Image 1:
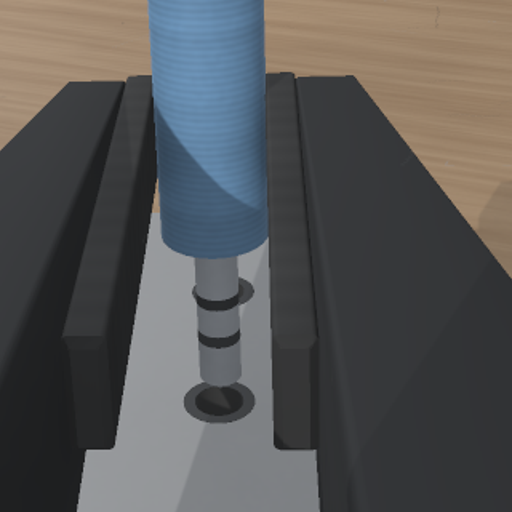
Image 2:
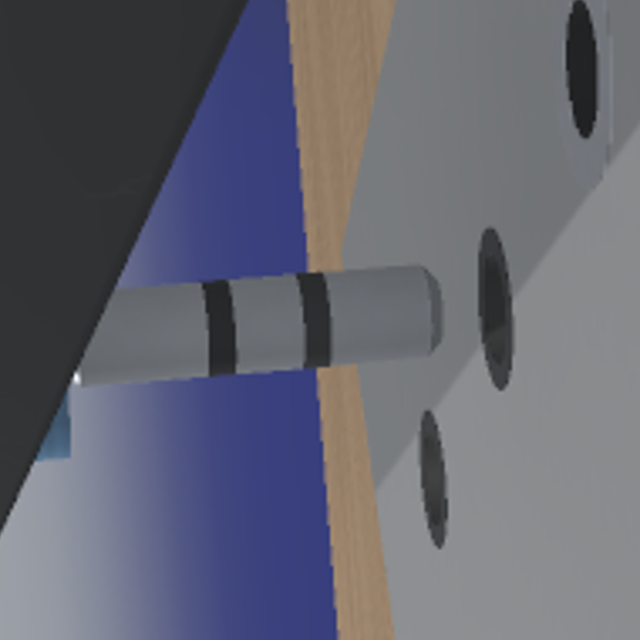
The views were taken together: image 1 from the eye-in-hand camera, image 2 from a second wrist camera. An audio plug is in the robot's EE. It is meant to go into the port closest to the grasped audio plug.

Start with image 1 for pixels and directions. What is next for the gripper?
It's lined up and straight, so push it straight in.
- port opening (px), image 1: [219, 401]
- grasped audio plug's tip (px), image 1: [220, 379]
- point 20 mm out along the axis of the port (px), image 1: [210, 189]
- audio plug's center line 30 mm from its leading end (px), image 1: [207, 44]
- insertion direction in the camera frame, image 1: [0.05, 0.93, 0.37]
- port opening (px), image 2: [495, 308]
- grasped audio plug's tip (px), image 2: [437, 310]
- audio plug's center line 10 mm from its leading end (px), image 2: [168, 332]
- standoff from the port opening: 2.1 mm
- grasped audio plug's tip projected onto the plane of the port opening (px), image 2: [494, 305]
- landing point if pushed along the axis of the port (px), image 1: [221, 400]
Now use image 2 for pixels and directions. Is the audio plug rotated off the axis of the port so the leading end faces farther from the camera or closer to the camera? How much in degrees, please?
0°
